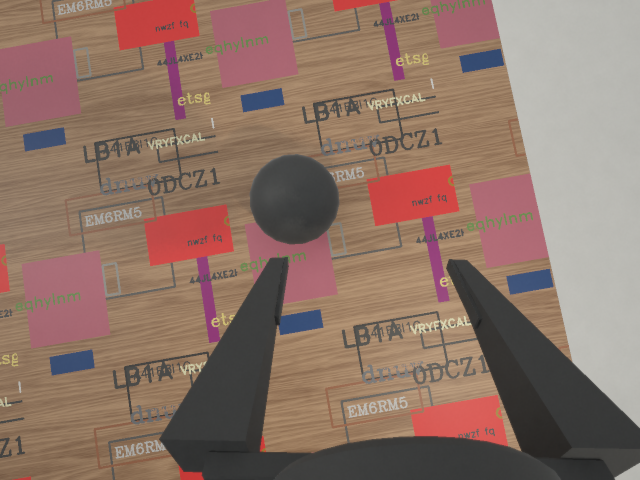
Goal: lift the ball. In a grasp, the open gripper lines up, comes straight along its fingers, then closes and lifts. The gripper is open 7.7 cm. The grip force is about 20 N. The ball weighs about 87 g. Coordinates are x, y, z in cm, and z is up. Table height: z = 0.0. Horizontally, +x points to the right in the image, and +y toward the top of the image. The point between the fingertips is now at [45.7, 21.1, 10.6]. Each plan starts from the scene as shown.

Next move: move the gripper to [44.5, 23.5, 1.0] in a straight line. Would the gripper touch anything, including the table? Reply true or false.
true

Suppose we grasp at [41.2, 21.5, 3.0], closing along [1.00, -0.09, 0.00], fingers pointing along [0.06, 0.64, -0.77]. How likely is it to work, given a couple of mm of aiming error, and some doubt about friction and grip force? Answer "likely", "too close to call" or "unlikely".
unlikely

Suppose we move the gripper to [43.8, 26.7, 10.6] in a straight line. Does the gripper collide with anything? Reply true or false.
false

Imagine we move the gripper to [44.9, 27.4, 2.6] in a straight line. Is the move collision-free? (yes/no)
no
